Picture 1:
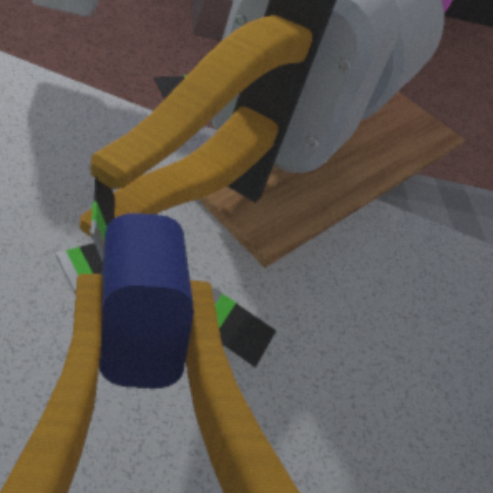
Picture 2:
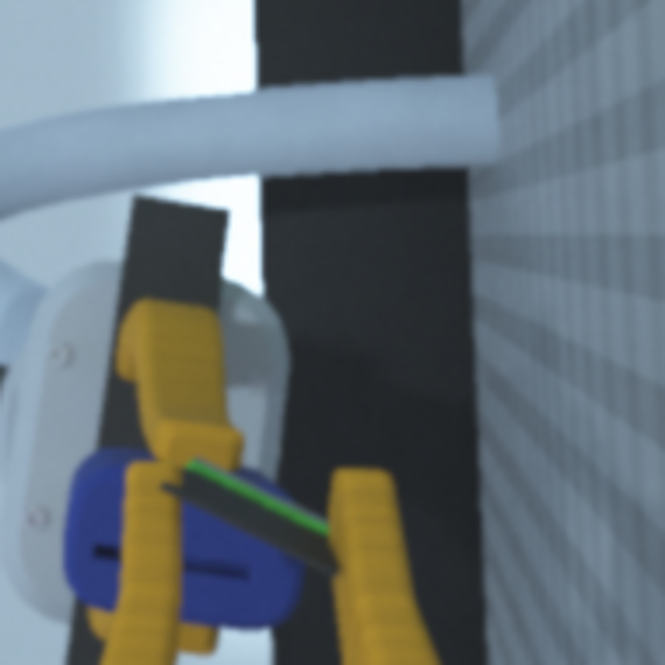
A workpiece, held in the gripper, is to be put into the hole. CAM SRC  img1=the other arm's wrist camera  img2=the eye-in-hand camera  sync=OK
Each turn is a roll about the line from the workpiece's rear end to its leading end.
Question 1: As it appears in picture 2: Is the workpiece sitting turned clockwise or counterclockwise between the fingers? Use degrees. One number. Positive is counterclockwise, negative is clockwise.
-23
